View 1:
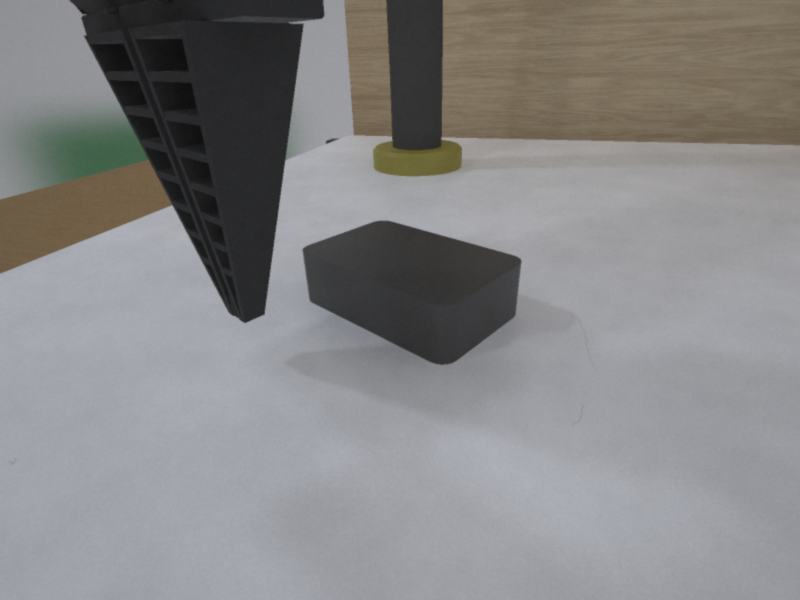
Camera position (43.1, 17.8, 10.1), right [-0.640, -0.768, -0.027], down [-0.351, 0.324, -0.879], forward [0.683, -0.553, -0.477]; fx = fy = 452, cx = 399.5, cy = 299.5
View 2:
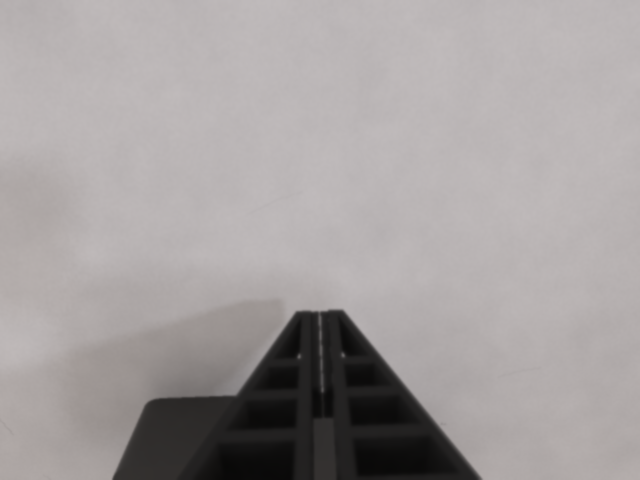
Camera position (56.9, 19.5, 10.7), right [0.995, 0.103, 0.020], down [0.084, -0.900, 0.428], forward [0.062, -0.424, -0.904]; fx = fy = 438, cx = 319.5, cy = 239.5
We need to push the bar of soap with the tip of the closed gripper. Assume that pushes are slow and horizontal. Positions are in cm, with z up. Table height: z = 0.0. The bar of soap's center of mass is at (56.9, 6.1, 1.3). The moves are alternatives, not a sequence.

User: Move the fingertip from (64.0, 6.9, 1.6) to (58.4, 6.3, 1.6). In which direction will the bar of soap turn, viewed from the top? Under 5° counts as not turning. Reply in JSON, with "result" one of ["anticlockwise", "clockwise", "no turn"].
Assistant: {"result": "no turn"}

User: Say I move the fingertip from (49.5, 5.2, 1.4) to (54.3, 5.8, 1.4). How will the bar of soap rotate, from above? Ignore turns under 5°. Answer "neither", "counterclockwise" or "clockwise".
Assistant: neither

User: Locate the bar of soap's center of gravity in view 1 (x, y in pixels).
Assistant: (407, 280)

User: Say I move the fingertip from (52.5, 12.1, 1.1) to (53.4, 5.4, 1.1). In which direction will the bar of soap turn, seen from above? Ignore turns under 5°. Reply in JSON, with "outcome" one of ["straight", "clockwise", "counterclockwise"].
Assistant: {"outcome": "counterclockwise"}

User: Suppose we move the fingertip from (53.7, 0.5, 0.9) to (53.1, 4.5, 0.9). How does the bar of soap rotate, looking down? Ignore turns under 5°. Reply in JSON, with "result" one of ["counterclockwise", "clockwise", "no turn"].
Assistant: {"result": "clockwise"}

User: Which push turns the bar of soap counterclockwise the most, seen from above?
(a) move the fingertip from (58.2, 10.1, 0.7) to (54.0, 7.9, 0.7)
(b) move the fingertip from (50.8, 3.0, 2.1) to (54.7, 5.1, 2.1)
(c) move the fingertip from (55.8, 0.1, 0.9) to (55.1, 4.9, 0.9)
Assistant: (a)

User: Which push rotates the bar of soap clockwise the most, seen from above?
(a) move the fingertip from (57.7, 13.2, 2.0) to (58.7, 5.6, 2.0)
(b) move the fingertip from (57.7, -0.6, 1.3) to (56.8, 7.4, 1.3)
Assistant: (a)

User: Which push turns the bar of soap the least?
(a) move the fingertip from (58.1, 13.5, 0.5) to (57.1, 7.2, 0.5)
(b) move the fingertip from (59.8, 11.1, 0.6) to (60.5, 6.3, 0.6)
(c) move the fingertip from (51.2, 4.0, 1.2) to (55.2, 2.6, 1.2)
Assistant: (a)
